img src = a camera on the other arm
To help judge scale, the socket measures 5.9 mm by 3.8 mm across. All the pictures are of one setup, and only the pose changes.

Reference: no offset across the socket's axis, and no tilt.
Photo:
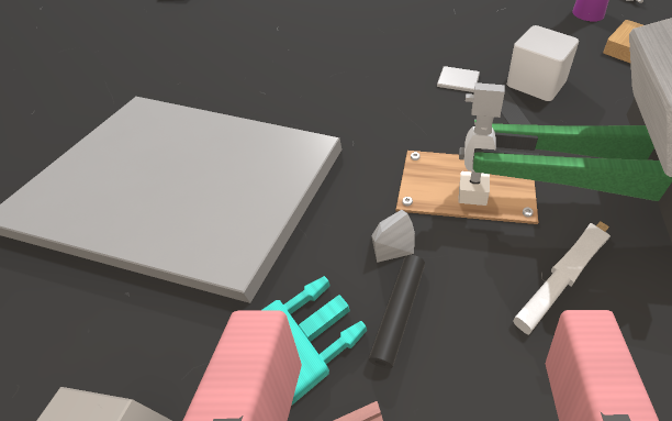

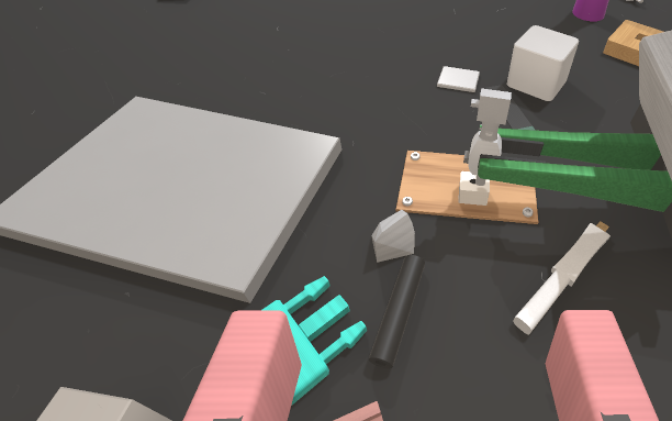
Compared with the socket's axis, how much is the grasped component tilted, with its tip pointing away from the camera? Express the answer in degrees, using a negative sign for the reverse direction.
2

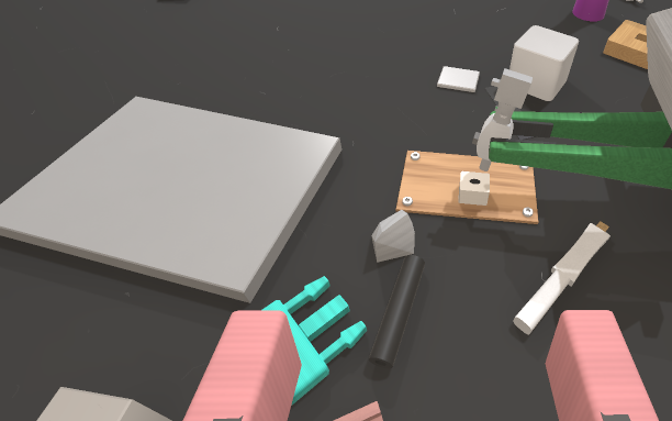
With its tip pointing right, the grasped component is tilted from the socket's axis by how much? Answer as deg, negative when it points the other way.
-7

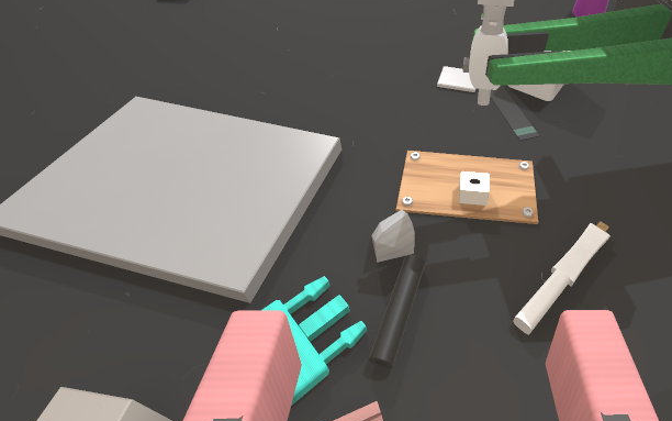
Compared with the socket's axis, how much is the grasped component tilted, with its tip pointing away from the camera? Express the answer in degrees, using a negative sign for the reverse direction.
1
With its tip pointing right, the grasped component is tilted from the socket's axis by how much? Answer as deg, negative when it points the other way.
1
